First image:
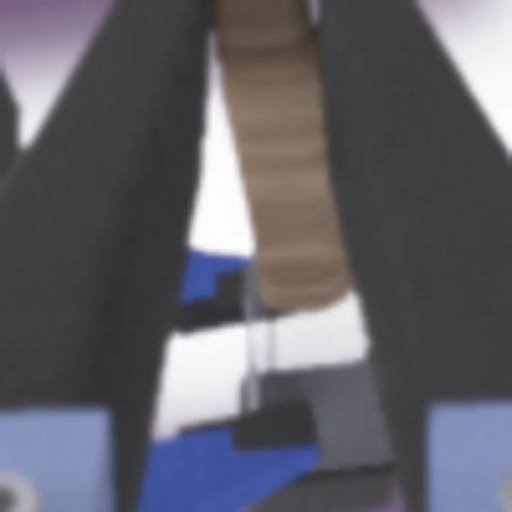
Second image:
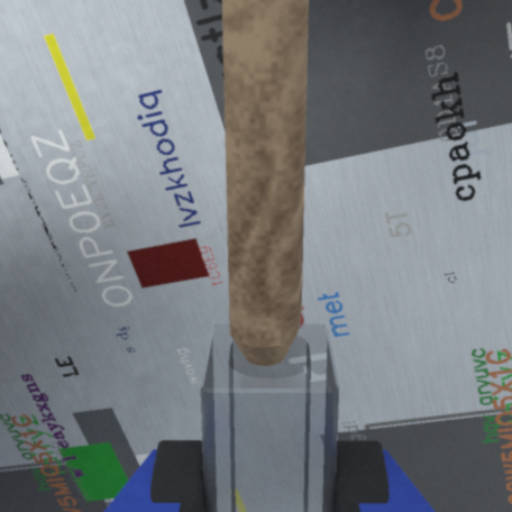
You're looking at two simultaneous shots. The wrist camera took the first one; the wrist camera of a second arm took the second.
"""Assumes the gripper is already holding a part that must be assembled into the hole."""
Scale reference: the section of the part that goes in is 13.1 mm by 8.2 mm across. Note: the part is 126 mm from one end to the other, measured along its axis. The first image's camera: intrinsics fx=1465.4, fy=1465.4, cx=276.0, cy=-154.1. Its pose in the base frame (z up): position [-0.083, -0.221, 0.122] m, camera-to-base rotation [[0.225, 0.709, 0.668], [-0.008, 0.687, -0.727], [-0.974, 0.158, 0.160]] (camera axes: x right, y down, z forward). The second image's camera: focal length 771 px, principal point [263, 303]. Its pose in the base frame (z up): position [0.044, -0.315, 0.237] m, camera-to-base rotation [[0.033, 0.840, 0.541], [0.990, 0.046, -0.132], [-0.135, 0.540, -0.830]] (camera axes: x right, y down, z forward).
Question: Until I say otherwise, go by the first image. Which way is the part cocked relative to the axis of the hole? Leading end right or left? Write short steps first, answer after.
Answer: Leading end at [308, 297]
50 mm back along its center line: [273, 83]
If it were straight, that would be at [315, 78]
The difference has a component of 41.3 px left
At about 8.54 px/mm, that's 41.3 / 8.54 = 4.8 mm
Its tail end leans asin(4.8 / 50) = 6° that way, so its leading end points right
=> right
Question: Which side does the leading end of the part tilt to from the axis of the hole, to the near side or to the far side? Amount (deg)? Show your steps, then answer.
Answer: Leading end at [308, 297]
50 mm back along its center line: [273, 83]
If it were straight, that would be at [315, 78]
The difference has a component of 6.3 px to the near side
At about 6.86 px/mm, that's 6.3 / 6.86 = 0.9 mm
Its tail end leans asin(0.9 / 50) = 1° that way, so its leading end points to the far side
=> far side, 1°
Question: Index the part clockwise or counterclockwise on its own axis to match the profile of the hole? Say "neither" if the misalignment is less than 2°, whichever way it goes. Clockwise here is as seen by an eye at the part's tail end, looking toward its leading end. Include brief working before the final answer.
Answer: Across its leading end, its midline runs from [281, 299] to [336, 296]
Matched to the hole, that would run from [281, 302] to [336, 293]
So it's rolled about 7° clockwise
=> counterclockwise
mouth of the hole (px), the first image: [323, 303]
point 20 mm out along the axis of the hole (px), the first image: [326, 225]
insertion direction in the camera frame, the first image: [0.00, 0.73, 0.69]
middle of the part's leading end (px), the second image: [266, 350]
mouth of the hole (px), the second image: [269, 353]
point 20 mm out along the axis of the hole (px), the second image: [270, 199]
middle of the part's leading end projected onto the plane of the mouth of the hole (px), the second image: [266, 359]
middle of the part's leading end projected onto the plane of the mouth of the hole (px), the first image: [308, 302]
